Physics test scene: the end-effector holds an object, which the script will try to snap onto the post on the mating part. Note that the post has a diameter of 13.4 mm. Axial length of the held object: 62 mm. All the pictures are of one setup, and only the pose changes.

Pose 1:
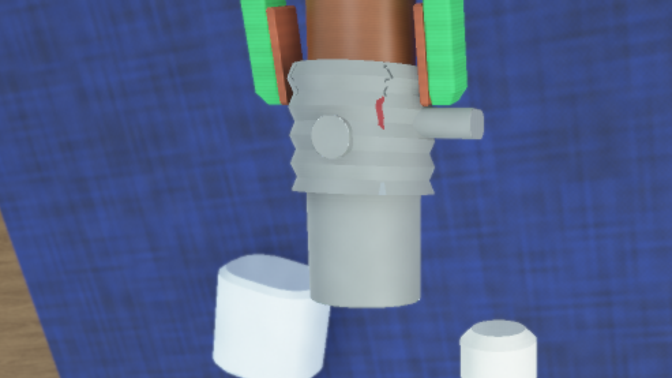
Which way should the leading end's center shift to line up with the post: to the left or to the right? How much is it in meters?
0.0234 m right
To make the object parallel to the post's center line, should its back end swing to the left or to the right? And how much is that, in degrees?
2 degrees left
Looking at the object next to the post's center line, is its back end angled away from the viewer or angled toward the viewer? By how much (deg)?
6 degrees away

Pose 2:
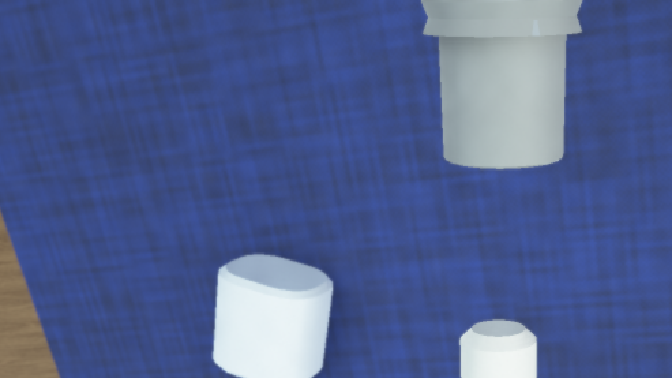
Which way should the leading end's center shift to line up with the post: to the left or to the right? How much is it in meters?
0.0009 m left
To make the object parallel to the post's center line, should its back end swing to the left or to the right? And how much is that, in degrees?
1 degree right
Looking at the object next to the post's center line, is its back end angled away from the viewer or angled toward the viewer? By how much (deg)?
5 degrees toward

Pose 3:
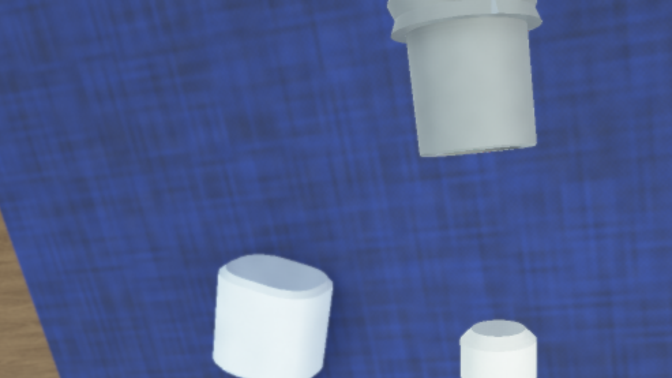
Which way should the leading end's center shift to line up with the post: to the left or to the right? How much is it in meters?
0.0032 m right
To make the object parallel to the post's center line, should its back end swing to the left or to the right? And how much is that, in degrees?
5 degrees right
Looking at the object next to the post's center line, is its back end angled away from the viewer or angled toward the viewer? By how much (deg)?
7 degrees away

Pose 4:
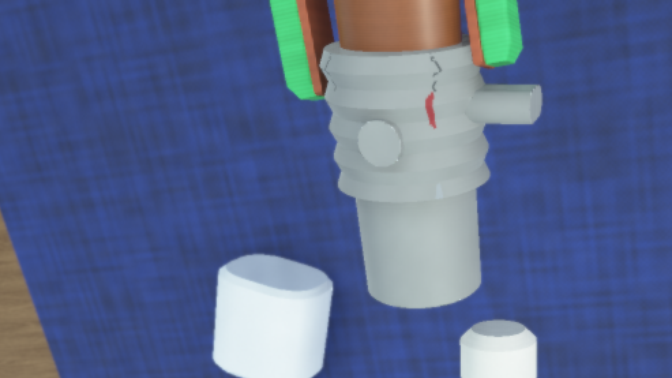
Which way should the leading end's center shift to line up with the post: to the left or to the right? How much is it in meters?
0.0127 m right
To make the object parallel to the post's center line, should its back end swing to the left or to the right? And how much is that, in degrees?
3 degrees right
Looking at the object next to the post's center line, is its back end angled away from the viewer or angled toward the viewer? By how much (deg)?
9 degrees toward

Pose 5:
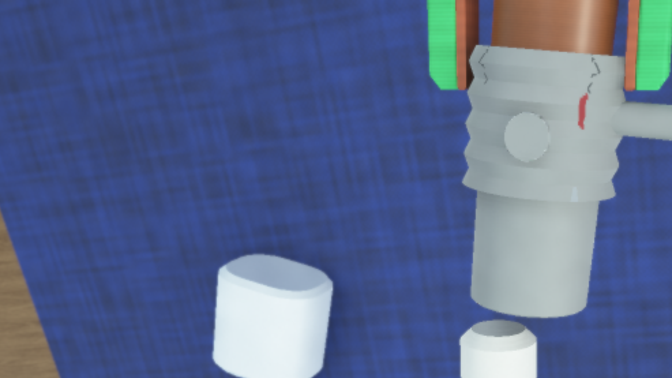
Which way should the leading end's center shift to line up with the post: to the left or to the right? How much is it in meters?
0.0051 m left
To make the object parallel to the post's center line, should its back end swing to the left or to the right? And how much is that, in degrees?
4 degrees left
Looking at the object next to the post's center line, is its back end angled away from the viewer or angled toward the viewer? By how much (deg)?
1 degree toward

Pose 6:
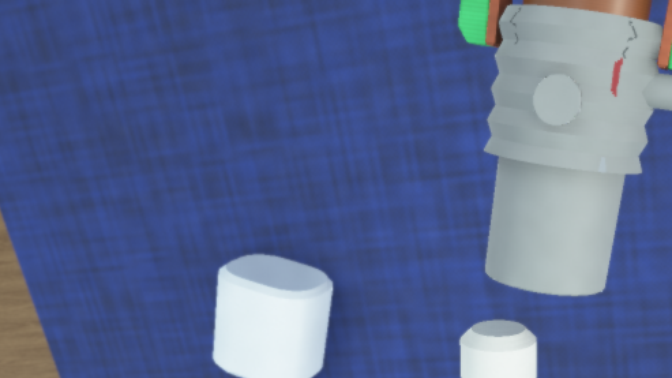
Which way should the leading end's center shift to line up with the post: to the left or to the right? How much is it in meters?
0.0077 m left
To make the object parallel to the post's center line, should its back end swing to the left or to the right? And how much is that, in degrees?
7 degrees left
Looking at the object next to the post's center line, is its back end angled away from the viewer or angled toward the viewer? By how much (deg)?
1 degree away

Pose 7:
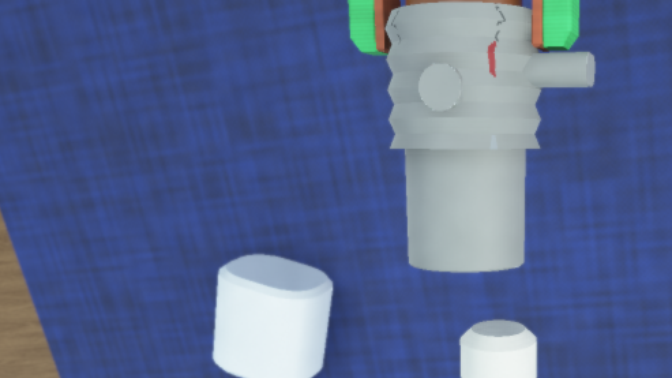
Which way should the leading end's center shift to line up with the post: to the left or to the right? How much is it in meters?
0.0054 m right
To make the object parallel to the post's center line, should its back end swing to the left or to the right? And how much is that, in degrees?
0 degrees
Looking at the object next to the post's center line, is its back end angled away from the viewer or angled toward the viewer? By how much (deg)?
5 degrees away
